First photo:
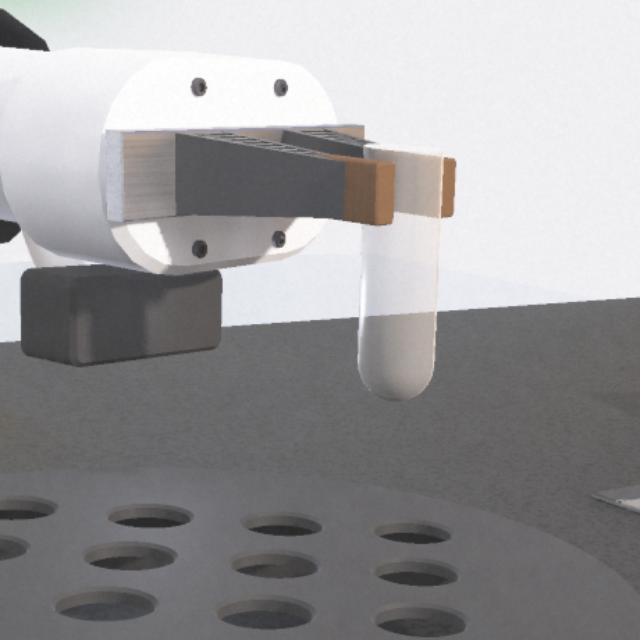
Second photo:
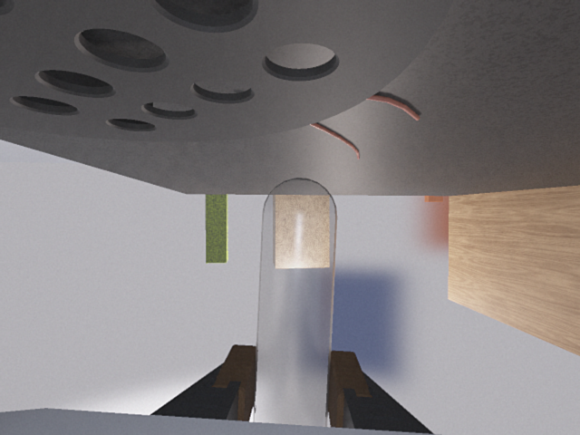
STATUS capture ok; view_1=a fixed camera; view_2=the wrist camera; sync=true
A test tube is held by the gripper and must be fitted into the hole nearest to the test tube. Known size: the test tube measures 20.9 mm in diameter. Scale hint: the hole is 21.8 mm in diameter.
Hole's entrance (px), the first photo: (412,531)
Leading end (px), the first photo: (394,399)
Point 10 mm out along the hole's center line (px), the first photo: (415,496)
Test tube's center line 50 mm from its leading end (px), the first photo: (401,217)
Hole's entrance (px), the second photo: (300,64)
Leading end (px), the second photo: (301,178)
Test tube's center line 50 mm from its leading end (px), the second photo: (293,356)
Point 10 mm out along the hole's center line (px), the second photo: (300,97)
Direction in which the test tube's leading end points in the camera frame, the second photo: [0.05, -1.00, -0.01]
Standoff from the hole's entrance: 36.0 mm
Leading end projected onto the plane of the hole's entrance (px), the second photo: (301,48)
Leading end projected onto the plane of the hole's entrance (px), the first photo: (386,523)
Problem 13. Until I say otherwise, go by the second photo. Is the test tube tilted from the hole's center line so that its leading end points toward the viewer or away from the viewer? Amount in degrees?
0 deg
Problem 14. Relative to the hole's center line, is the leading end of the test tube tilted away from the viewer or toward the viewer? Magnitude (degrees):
0 deg
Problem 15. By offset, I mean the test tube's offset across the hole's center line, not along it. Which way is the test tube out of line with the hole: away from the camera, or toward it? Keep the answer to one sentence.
It is out of line toward the camera.
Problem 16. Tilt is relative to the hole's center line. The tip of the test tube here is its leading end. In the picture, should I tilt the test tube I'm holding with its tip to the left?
Yes
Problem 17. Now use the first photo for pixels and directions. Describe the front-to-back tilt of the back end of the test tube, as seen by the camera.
Leaning toward the camera
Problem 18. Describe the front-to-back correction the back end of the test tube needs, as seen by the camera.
Leaning away from the camera
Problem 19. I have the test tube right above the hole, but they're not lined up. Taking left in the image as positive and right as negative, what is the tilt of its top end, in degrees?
2°
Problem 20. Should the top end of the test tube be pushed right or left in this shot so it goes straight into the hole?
Right.
